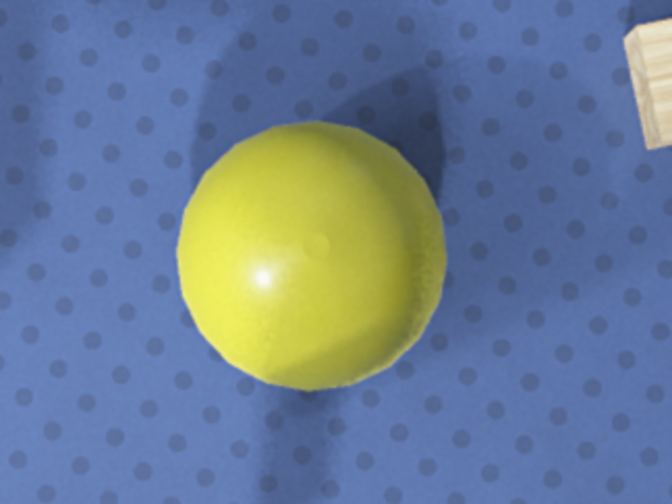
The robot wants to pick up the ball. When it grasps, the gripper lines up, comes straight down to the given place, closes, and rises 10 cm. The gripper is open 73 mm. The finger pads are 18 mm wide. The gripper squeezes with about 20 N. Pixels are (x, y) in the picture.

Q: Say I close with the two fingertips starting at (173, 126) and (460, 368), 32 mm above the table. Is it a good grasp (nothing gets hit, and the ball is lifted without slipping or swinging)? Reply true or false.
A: true
